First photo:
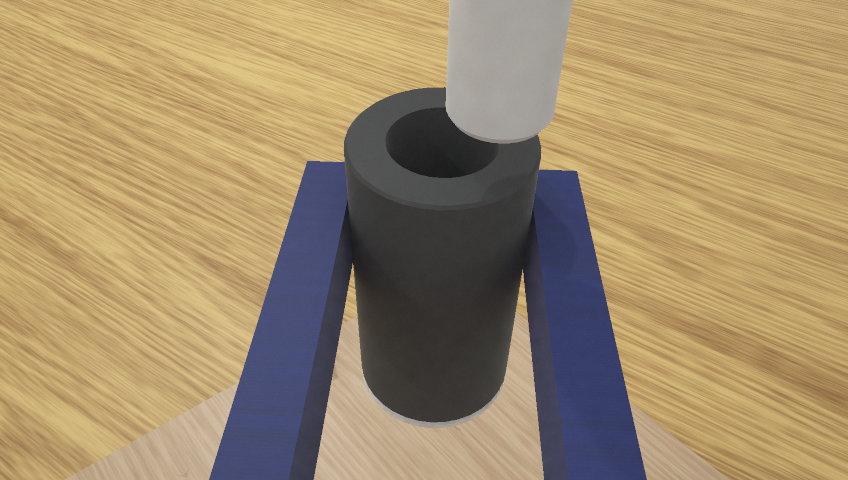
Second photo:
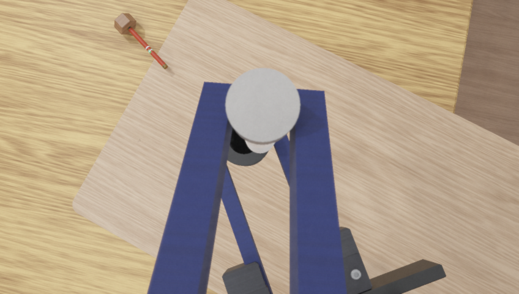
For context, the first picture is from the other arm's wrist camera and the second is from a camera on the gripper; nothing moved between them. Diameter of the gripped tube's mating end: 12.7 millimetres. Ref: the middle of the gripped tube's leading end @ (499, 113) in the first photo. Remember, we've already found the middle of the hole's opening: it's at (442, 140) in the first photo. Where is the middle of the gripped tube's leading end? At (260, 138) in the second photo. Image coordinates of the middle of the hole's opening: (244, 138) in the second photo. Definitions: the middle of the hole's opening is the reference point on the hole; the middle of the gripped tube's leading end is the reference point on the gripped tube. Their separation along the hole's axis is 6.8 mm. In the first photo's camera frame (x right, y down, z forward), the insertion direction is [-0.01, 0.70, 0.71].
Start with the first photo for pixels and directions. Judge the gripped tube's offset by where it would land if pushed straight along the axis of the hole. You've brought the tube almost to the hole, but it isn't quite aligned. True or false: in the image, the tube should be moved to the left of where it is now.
True
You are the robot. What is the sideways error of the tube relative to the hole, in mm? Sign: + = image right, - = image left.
+6.7 mm
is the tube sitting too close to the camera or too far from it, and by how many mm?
too close to the camera, 3.0 mm
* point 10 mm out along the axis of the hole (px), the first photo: (445, 73)
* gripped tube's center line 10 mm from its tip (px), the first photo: (506, 37)
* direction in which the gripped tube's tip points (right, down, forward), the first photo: [-0.01, 0.71, 0.71]
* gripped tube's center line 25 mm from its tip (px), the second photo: (260, 134)
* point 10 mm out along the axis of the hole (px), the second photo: (243, 136)
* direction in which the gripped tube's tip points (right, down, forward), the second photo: [0.00, 0.05, 1.00]
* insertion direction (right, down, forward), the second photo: [-0.01, 0.05, 1.00]
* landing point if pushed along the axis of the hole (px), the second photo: (260, 139)
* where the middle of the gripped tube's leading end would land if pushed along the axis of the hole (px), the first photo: (494, 158)
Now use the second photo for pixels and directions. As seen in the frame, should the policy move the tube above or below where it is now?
Above
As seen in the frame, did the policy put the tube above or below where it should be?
Below
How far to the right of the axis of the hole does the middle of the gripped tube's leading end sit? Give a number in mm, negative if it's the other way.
7.3
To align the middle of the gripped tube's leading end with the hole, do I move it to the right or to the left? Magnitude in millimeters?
left, 7.3 mm
